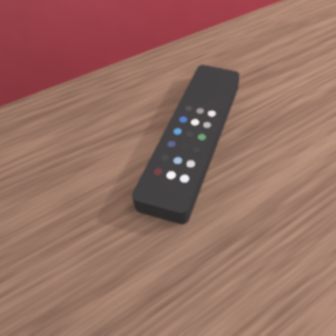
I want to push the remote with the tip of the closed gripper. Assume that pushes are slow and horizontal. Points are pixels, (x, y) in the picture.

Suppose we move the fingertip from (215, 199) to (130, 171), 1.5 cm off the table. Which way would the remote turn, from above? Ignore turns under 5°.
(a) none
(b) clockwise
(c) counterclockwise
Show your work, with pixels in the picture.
In the picture, it goes mostly left.
The center of mass is at (194, 132). Projected to the push's height, it's at (193, 128).
The push's line passes below the center of mass.
Pushing left, below the center of mass, turns it clockwise.
Answer: b
